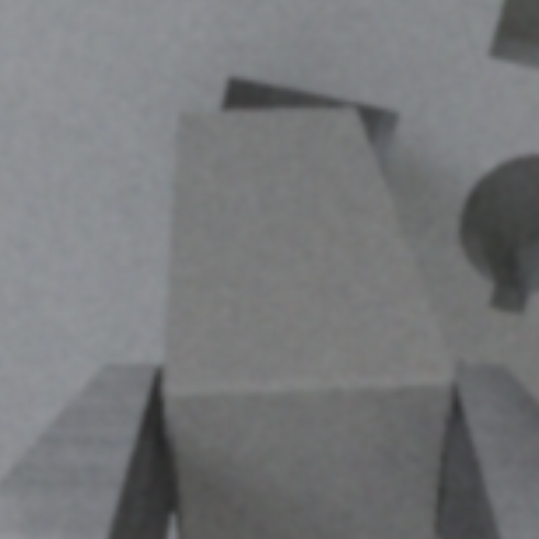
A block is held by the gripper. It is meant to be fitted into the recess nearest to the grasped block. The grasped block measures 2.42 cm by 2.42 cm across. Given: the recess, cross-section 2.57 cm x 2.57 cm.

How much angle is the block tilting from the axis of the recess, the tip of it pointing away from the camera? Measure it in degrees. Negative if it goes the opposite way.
-1

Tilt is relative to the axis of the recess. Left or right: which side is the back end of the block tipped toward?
Right

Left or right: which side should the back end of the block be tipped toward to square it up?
Left

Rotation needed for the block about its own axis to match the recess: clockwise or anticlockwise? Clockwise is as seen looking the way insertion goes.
clockwise

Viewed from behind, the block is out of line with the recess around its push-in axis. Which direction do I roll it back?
Clockwise

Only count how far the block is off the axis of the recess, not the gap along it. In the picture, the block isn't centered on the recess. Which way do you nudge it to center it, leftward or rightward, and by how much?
Rightward, 3.9 mm

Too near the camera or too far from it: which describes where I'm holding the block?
Too near the camera.

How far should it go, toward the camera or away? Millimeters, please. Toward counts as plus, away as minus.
-0.9 mm
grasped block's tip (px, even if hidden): [268, 188]
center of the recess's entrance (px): [295, 173]
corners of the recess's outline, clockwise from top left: [227, 75], [400, 112], [358, 264], [196, 232]
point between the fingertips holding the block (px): [304, 420]
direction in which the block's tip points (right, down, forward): [-0.08, -0.55, 0.83]
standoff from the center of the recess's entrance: 8.9 mm
